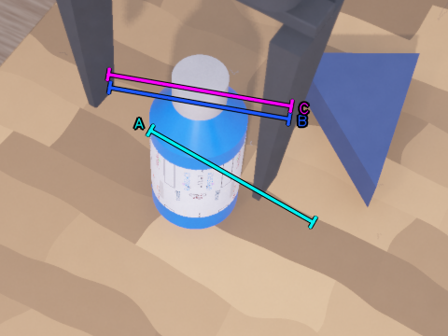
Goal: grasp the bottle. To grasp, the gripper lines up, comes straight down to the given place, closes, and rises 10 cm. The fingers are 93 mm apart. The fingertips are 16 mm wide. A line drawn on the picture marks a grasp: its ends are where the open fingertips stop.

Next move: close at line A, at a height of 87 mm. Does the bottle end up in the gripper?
No
